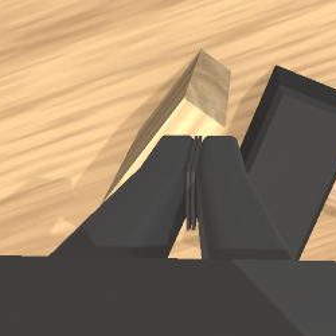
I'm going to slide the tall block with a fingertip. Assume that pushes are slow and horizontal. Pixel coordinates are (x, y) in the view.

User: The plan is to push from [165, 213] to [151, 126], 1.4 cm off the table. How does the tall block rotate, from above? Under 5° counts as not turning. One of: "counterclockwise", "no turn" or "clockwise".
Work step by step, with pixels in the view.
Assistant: In the view, it goes mostly up.
The center of mass is at [174, 129]. Projected to the push's height, it's at [181, 109].
The push's line passes left of the center of mass.
Pushing up, left of the center of mass, turns it clockwise.
Answer: clockwise
